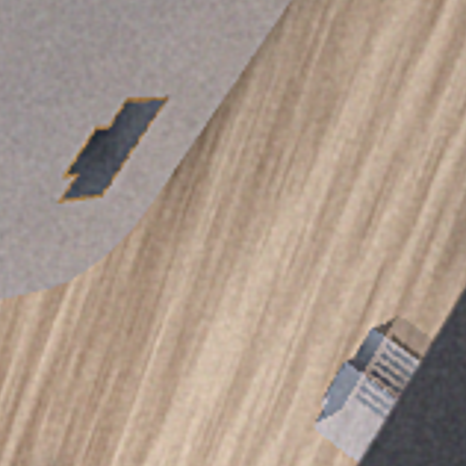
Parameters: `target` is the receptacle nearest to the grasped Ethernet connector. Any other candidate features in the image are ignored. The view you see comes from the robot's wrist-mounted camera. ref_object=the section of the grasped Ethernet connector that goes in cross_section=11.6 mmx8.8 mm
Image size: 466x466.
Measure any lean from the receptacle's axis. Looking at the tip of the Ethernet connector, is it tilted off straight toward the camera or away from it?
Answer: Away
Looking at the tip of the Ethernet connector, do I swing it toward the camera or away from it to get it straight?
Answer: Toward
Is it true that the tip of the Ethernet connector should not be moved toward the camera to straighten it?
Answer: No
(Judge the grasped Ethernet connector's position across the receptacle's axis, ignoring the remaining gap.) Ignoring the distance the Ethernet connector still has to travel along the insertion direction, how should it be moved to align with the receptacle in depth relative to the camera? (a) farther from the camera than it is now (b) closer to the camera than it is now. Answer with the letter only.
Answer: b
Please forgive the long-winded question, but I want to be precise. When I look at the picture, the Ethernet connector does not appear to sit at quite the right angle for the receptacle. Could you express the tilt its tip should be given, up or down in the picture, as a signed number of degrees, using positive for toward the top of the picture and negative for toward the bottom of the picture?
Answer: +6°
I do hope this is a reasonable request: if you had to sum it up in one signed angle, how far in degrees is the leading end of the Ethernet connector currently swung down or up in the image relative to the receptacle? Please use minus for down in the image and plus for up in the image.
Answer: -6°
